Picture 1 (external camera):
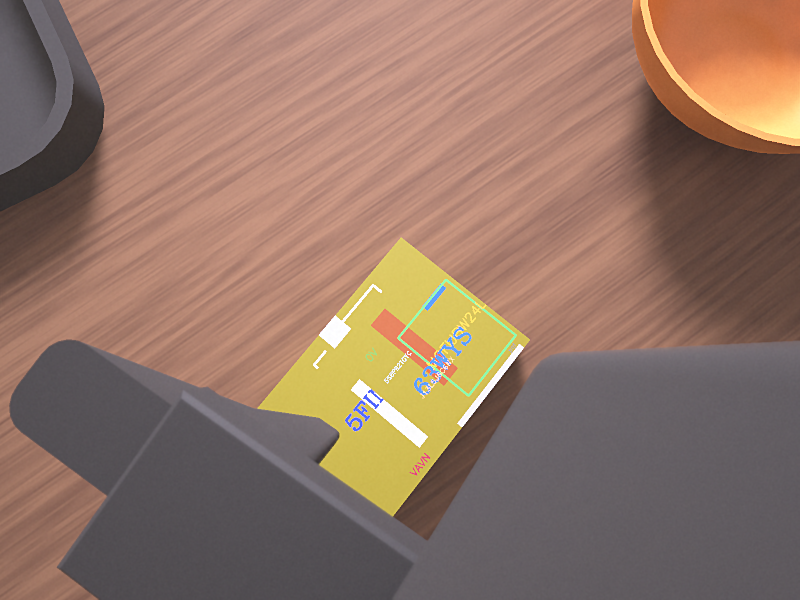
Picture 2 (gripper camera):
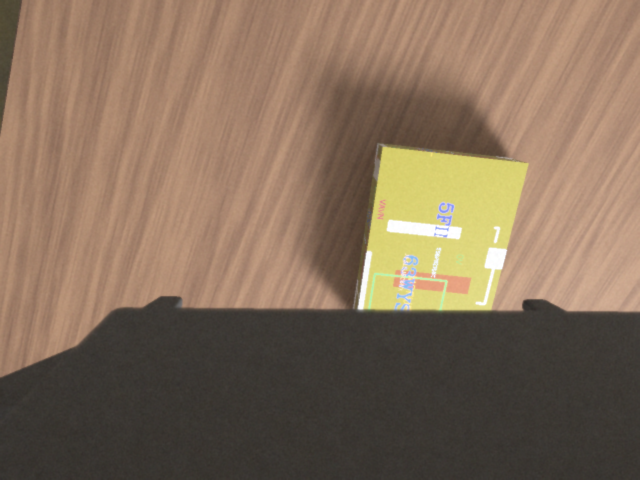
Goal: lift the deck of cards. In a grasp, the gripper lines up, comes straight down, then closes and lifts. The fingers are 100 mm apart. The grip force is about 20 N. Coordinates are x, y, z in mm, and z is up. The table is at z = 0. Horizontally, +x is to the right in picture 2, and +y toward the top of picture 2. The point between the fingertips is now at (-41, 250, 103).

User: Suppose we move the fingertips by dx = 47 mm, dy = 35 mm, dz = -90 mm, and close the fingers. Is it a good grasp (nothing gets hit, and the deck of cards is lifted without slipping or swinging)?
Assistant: No.

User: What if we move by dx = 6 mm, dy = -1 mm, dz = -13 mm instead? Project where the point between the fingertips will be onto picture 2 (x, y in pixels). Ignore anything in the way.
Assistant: (367, 287)
